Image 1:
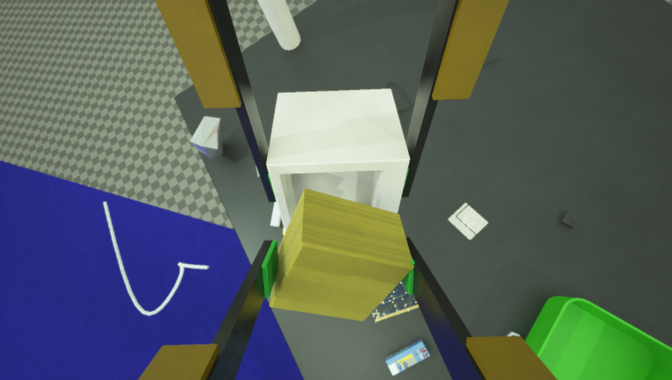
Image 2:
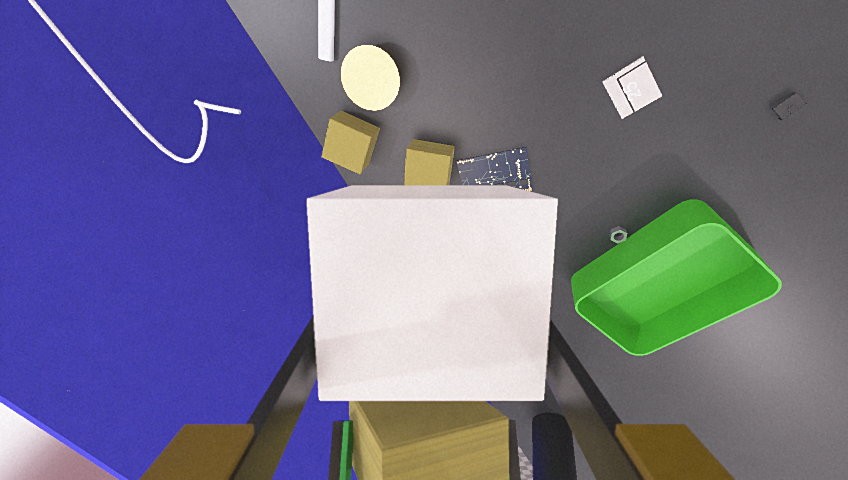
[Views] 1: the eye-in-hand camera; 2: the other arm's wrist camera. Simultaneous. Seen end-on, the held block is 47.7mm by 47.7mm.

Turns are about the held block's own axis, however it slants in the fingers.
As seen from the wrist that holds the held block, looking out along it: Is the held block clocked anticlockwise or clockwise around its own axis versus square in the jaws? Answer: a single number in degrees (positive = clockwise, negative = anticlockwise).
22

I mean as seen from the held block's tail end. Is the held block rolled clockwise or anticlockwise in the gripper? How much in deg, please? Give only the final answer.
clockwise, 22°

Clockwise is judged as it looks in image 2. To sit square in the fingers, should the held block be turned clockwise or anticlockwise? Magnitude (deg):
clockwise, 22°
